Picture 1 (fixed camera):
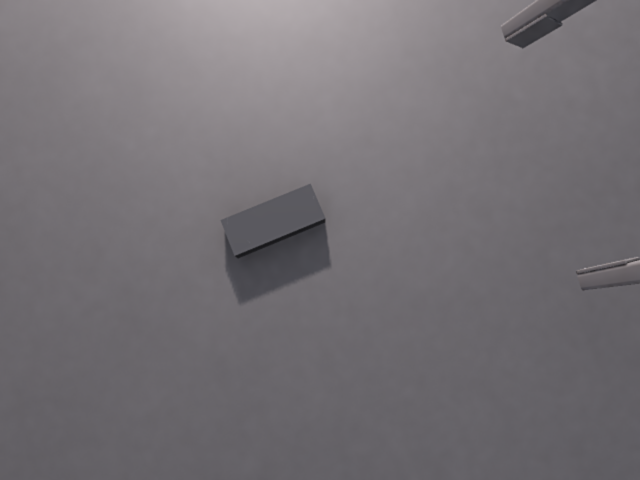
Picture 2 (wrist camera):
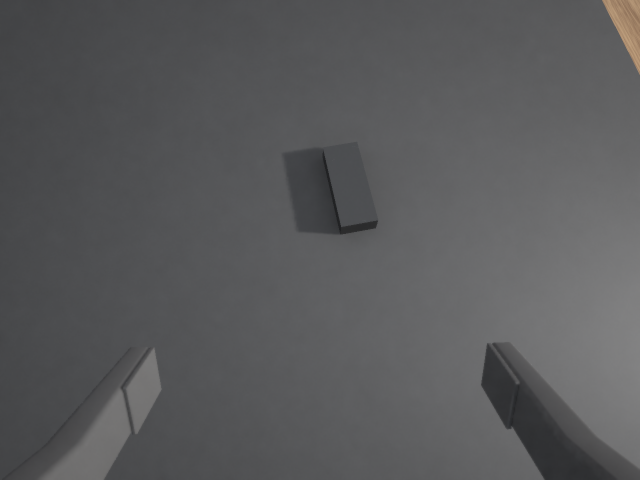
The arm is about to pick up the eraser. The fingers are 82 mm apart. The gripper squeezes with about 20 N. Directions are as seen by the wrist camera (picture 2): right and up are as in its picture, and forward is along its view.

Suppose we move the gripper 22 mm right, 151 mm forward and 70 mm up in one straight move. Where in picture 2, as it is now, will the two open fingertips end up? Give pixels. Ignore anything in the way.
(290, 180) and (420, 178)

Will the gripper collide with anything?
Yes.

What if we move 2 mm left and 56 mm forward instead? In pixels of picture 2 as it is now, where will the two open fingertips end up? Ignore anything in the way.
(210, 322) and (419, 319)

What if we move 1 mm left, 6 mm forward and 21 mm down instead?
(164, 442) and (472, 438)

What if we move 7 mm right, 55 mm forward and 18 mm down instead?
(234, 368) and (444, 365)

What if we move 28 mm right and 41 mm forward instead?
(285, 331) and (516, 328)

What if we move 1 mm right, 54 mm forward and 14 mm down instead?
(217, 359) and (429, 356)
